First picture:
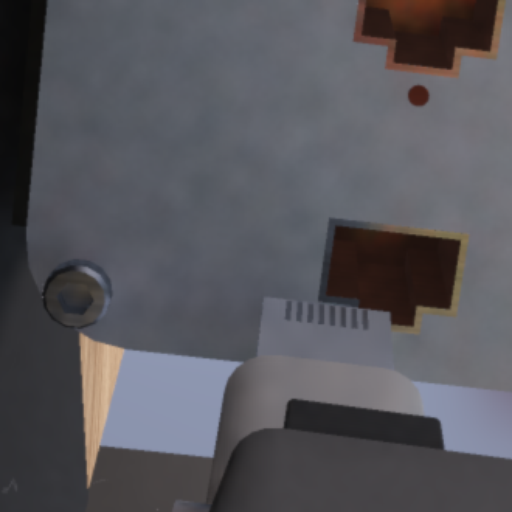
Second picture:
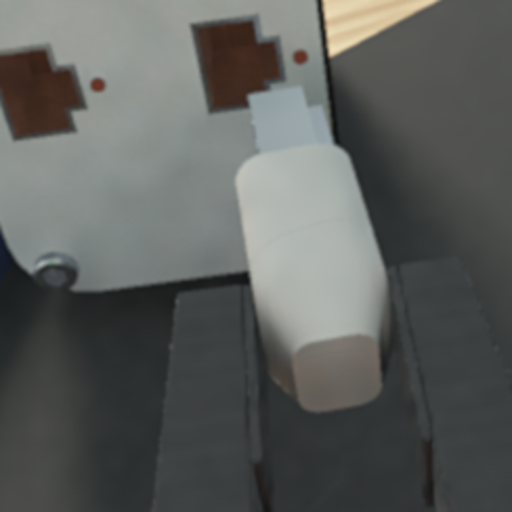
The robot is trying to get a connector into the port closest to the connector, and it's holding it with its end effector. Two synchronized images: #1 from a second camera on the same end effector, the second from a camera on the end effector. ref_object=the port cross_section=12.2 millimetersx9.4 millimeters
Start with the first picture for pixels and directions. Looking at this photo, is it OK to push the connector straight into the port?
Not yet. Swing the connector's tail end 4 degrees toward the viewer, pivoting on its leading end. Move the connector 7 mm to the right and 4 mm toward the viewer. Then guide it straight in.
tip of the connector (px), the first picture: (322, 335)
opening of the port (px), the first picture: (393, 267)
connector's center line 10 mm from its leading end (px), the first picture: (320, 395)
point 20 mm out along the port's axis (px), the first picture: (405, 363)
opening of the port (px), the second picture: (232, 65)
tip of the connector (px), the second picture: (280, 127)
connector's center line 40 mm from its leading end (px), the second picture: (335, 363)
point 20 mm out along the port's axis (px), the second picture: (236, 159)
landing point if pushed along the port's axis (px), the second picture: (277, 101)
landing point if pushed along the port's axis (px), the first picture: (322, 307)
